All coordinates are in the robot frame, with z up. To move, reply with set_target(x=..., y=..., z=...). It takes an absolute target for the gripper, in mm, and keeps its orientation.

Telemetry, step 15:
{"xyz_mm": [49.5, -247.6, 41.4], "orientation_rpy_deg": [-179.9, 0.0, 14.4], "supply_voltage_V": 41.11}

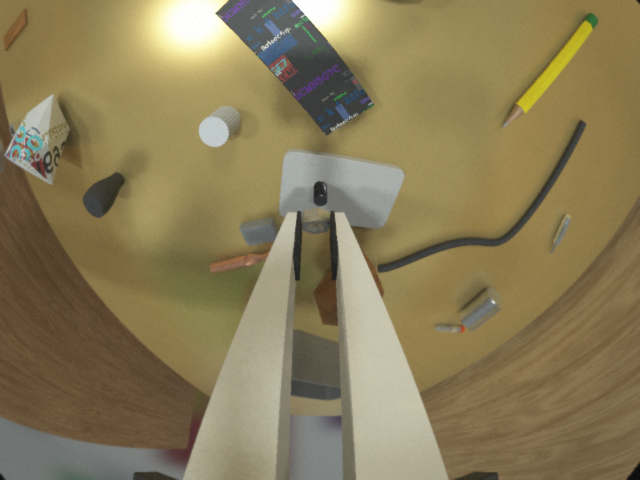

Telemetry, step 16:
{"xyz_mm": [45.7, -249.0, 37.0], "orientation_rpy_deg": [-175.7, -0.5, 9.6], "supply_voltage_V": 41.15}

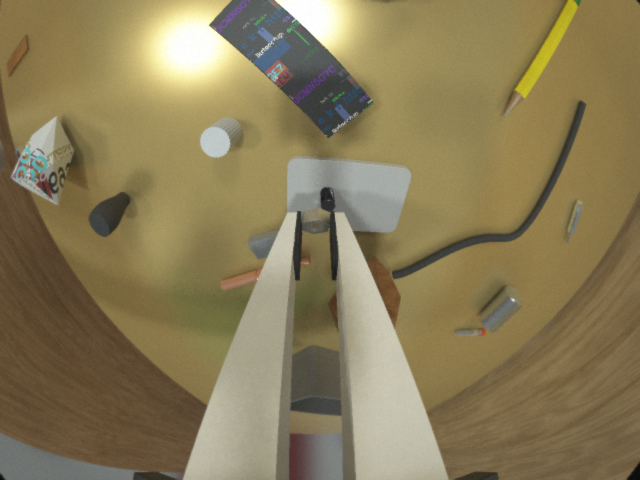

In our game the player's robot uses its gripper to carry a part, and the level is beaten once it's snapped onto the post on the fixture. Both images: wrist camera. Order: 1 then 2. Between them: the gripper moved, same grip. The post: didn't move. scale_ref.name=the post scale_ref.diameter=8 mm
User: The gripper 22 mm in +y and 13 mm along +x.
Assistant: set_target(x=58.7, y=-227.0, z=37.0)

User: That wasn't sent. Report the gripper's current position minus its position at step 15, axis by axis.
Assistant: [-3.8, -1.4, -4.4]

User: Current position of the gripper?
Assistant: [45.7, -249.0, 37.0]
